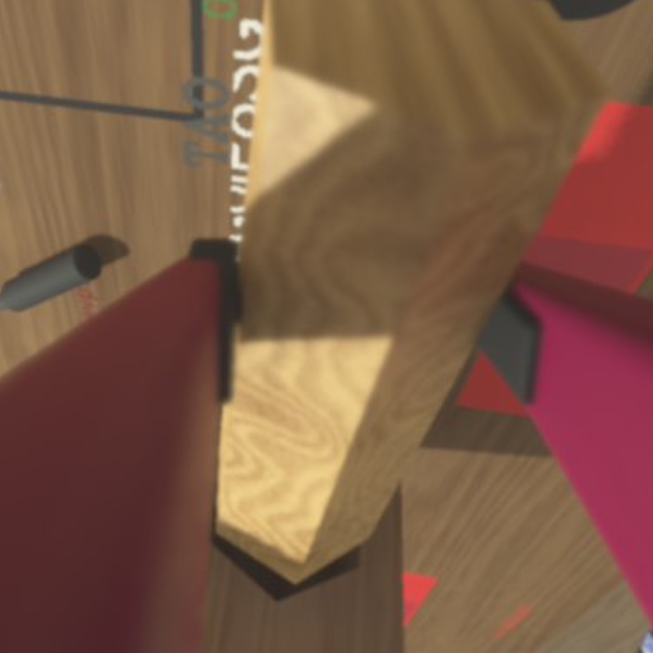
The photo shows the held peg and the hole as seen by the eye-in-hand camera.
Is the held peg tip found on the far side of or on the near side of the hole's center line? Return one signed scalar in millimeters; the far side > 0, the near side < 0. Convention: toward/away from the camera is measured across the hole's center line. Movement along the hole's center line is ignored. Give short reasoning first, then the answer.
Tip at (291, 490), hole at (287, 507)
Gap along the axis ≈ 11.8 mm
Pushed straight in, it lands at (286, 513)
Its miss has a component of 5.5 px to the near side
Scale that way ≈ 4.43 px/mm
Offset = 5.5 / 4.43 = 1.2 mm
Answer: -1.2
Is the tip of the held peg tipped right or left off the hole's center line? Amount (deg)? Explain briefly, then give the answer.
Tip at (291, 490)
50 mm back along its center line: (329, 357)
If it were straight, that would be at (319, 356)
The difference has a component of 10.1 px right
At about 6.28 px/mm, that's 10.1 / 6.28 = 1.6 mm
Its tail end leans asin(1.6 / 50) = 2° that way, so its tip points left
Answer: left, 2°
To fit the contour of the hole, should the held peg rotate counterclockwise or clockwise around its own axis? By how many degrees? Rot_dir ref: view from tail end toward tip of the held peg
clockwise, 9°
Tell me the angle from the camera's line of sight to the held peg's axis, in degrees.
25°
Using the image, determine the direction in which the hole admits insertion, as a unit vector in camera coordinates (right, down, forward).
[-0.05, 0.73, 0.68]
